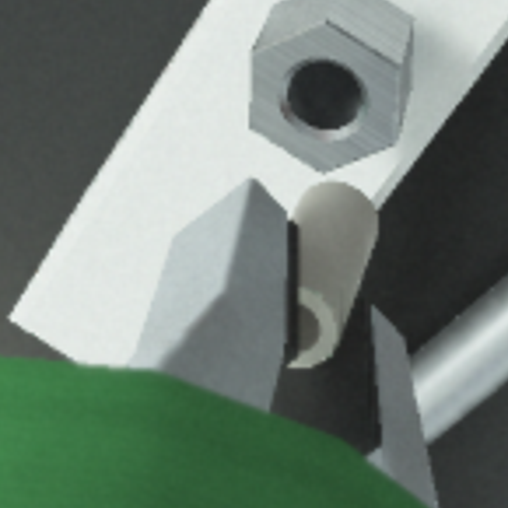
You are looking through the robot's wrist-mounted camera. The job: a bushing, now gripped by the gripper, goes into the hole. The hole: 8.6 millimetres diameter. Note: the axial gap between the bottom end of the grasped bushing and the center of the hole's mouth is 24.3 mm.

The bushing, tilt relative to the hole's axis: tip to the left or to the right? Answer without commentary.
Right
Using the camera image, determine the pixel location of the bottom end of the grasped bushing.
(336, 220)
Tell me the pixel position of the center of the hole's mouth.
(323, 99)
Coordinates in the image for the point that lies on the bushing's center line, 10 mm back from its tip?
(314, 272)
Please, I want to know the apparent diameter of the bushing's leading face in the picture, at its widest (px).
87
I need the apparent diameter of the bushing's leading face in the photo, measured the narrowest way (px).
75
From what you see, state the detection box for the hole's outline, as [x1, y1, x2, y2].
[285, 65, 361, 134]
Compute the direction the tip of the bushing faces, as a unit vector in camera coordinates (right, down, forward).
[0.24, -0.28, 0.93]
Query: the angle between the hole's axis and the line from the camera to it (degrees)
28
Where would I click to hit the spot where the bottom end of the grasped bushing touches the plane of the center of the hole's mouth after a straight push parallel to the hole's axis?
(370, 105)
